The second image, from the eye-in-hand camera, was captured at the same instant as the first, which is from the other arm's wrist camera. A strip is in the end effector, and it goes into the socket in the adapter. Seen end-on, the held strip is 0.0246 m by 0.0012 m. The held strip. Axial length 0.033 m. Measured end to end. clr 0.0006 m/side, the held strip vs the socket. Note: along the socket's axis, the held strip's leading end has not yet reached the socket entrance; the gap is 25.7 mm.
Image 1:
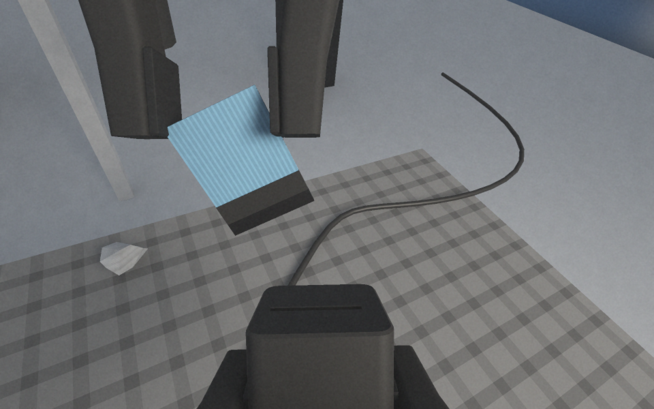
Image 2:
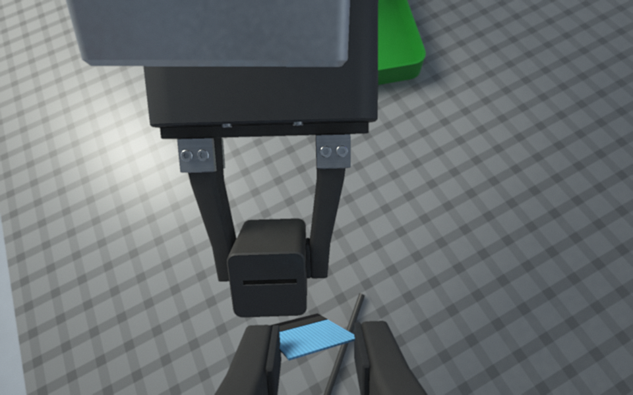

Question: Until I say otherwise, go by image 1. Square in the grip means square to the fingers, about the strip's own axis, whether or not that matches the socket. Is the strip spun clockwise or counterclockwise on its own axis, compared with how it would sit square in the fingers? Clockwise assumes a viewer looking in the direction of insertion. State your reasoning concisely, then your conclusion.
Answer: Across its leading end, its midline runs from [235, 234] to [314, 200]
Square in the fingers, that would run from [236, 232] to [314, 201]
So it's rolled about 5° counterclockwise
Answer: counterclockwise

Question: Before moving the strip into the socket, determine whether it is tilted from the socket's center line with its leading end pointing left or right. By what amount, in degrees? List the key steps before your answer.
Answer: Leading end at [274, 217]
30 mm back along its center line: [216, 120]
If it were straight, that would be at [271, 108]
The difference has a component of 50.1 px left
At about 3.97 px/mm, that's 50.1 / 3.97 = 12.6 mm
Its back end leans asin(12.6 / 30) = 25° that way, so its leading end points right
Answer: right, 25 degrees

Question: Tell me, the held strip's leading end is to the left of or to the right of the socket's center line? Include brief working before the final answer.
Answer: Leading end at [274, 217], socket at [316, 308]
Gap along the axis ≈ 25.7 mm
Pushed straight in, it lands at [276, 306]
Its miss has a component of 39.4 px left
Scale that way ≈ 3.52 px/mm
Offset = 39.4 / 3.52 = 11.2 mm
Answer: left

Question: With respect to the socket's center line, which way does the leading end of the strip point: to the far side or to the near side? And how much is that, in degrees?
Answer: far side, 23 degrees

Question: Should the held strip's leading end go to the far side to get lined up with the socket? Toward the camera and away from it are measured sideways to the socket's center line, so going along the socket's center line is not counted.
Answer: no

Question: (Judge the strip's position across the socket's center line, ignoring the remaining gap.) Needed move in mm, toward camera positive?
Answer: 2.7 mm
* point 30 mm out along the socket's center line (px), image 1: [314, 202]
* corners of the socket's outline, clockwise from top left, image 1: [270, 307], [361, 305], [362, 308], [269, 310]
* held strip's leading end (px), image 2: [290, 321]
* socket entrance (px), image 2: [269, 282]
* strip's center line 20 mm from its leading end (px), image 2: [309, 335]
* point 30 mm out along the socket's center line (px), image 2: [260, 326]
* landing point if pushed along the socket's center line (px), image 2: [293, 284]

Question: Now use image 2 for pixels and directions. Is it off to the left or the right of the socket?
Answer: right
